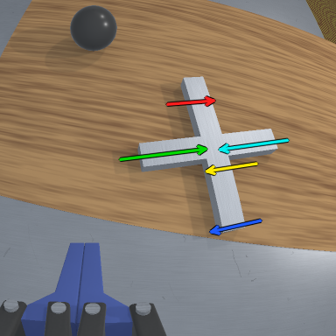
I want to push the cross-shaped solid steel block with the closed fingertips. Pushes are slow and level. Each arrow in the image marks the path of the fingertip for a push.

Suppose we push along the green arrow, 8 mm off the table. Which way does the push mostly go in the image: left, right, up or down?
right

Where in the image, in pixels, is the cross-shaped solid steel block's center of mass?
(212, 148)

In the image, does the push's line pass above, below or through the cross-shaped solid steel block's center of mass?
Through it

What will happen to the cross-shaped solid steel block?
It slides along with almost no turn.
